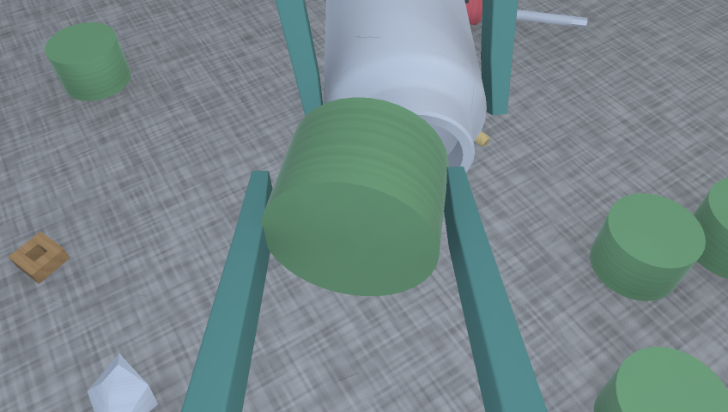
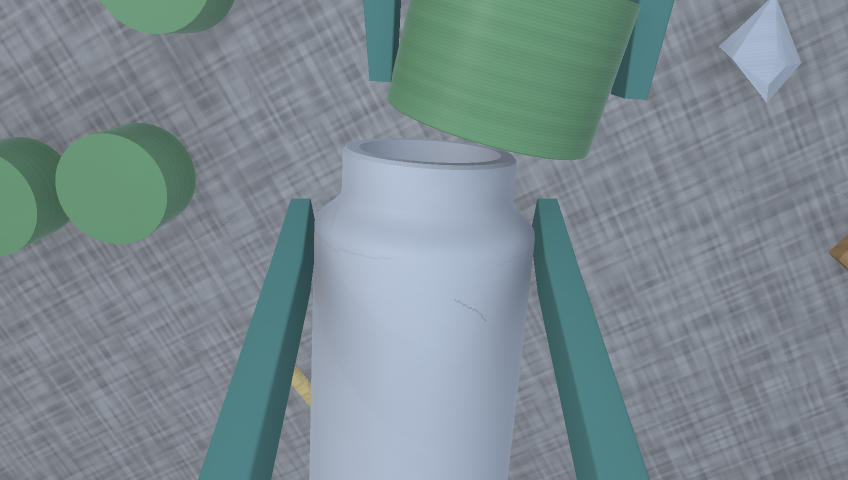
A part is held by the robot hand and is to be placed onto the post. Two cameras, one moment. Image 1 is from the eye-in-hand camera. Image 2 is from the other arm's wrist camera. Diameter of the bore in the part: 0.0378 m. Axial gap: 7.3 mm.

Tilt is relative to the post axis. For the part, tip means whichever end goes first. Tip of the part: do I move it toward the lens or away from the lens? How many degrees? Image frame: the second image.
Toward the lens, 4.7°

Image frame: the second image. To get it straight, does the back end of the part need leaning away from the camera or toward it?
Away from the camera

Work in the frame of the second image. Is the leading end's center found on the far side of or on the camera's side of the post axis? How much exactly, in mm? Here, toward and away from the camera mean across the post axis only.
Camera's side, 8.6 mm

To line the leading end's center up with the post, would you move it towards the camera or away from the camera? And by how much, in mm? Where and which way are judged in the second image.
Away, 8.6 mm

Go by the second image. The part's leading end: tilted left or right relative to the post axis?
Left

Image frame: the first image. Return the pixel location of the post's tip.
(408, 160)

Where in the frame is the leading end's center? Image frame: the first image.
(369, 160)

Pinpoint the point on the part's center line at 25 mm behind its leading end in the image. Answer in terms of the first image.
(351, 234)

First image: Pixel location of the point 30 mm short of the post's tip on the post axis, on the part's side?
(416, 251)

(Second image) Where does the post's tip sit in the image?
(430, 150)

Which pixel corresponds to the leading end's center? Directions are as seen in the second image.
(487, 124)

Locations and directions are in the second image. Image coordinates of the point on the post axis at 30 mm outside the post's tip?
(440, 2)

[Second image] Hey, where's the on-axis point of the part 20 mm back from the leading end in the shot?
(517, 21)

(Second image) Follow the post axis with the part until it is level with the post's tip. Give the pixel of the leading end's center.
(483, 160)

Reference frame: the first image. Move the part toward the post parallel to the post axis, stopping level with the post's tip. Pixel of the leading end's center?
(368, 140)

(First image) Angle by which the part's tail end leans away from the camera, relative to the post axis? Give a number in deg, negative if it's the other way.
-5.6

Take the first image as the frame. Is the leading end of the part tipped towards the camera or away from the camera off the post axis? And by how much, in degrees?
Away, 5.6°
